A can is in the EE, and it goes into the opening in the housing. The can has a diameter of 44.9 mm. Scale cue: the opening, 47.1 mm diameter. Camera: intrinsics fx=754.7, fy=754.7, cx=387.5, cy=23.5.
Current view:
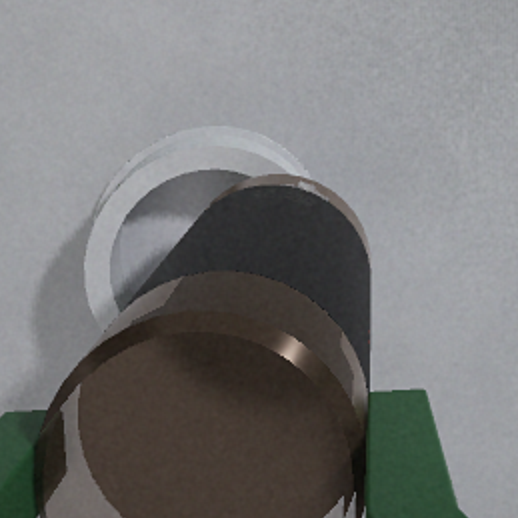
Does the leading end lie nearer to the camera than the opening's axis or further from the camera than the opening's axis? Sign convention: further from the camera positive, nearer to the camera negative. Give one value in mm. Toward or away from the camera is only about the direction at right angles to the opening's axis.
-0.5
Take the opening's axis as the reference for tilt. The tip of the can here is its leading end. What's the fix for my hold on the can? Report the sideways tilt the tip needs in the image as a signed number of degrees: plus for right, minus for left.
-10.3°
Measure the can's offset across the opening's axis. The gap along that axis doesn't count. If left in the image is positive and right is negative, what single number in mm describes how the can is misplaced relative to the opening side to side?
-16.8 mm
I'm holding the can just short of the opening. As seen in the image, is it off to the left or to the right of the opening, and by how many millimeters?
To the right, 16.8 mm
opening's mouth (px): (210, 264)
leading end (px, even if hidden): (279, 263)
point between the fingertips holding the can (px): (217, 434)
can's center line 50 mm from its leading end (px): (243, 360)
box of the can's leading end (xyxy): [195, 180, 363, 345]
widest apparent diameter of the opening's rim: 200 px
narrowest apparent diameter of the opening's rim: 185 px
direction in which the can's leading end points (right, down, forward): [-0.02, -0.03, 1.00]
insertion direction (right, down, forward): [-0.19, -0.02, 0.98]
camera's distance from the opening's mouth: 20.0 cm
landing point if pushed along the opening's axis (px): (278, 256)
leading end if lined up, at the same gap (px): (209, 271)
